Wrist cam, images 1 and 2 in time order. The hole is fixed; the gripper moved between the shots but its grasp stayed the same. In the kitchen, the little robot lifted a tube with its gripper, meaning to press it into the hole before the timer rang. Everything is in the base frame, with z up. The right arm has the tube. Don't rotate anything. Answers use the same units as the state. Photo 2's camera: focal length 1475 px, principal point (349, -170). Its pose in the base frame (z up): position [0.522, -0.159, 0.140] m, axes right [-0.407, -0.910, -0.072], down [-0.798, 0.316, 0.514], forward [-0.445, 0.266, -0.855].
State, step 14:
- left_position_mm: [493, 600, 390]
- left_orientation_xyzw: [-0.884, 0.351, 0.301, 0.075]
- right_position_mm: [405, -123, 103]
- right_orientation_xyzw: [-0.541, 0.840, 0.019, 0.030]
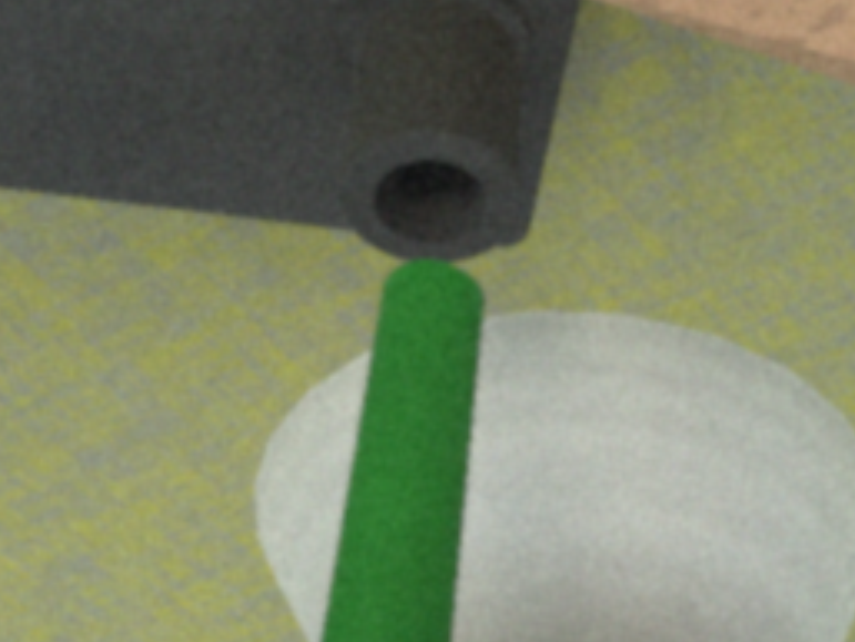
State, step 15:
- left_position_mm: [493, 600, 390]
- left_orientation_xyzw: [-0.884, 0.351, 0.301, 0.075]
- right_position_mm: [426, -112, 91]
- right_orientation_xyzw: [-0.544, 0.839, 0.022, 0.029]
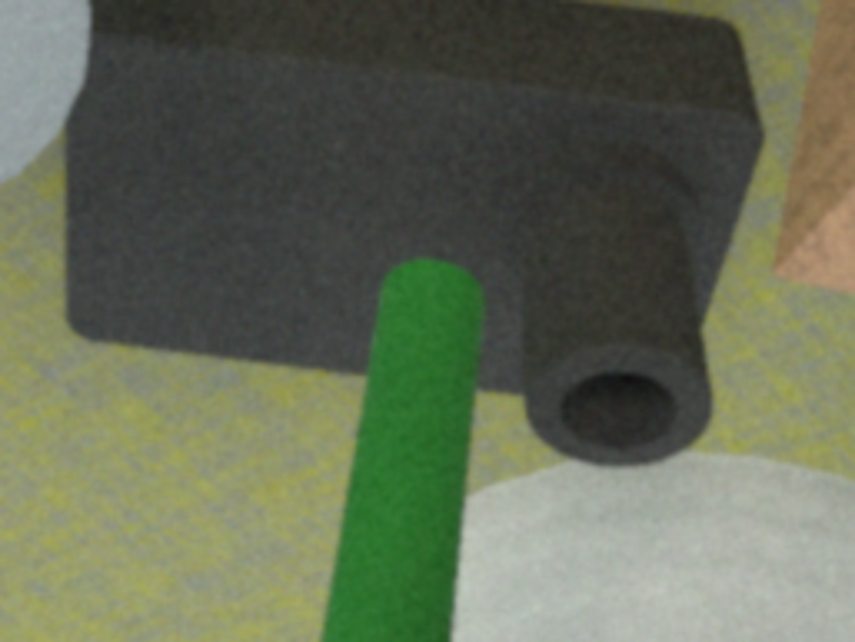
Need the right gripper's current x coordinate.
426 mm
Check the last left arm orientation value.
[-0.884, 0.351, 0.301, 0.075]
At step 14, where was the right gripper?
[405, -123, 103]
